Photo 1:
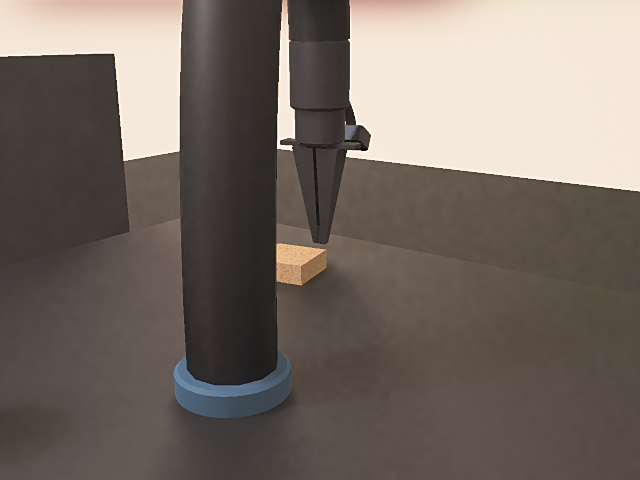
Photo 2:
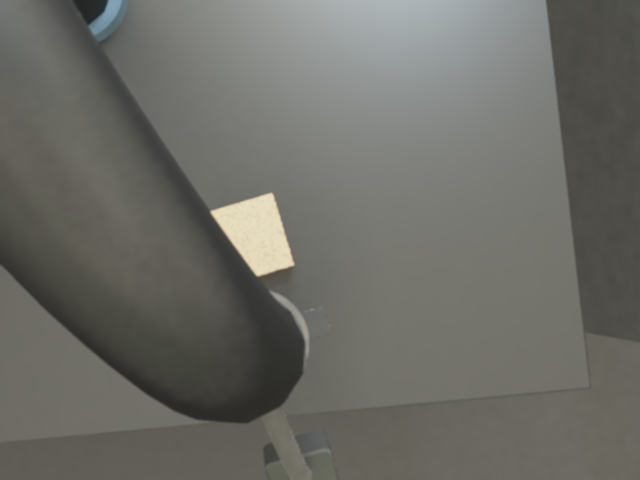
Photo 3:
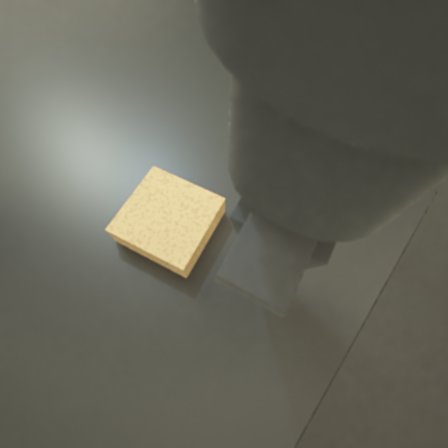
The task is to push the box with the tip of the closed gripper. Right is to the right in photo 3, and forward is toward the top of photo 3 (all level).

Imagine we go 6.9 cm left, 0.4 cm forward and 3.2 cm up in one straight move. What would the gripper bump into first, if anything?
Nothing
